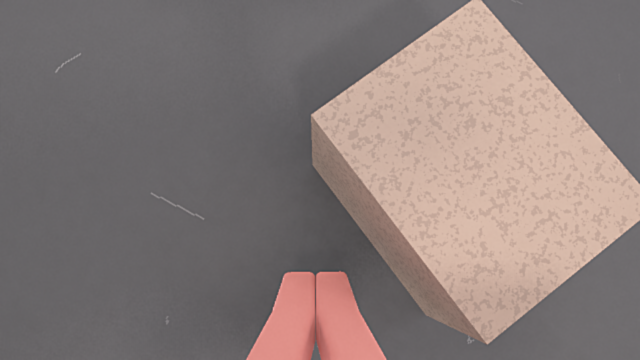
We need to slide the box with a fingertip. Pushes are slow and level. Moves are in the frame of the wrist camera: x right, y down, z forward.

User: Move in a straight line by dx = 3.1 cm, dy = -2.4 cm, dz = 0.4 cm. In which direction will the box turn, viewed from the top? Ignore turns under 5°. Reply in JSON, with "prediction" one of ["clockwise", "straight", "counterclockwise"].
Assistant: {"prediction": "straight"}

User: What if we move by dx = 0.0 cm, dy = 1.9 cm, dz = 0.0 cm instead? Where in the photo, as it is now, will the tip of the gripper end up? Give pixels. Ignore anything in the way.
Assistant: [315, 351]

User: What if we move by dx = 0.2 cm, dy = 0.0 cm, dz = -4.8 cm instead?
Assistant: [321, 341]
